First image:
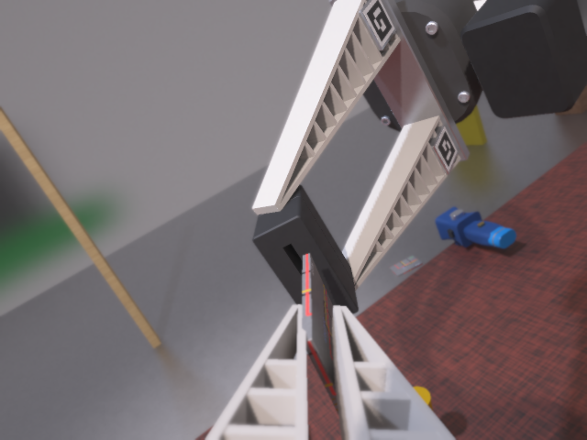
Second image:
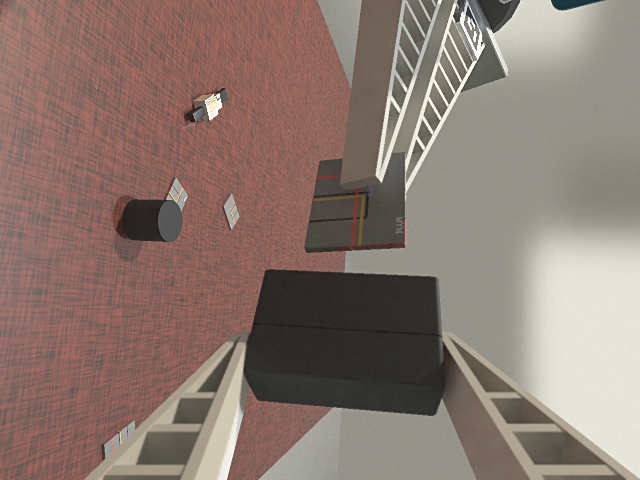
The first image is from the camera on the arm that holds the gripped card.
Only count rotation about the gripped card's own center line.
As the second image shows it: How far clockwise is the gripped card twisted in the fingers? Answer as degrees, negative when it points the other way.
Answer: +22
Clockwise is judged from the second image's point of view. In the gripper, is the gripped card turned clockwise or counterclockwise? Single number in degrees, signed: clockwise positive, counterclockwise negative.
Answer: +22
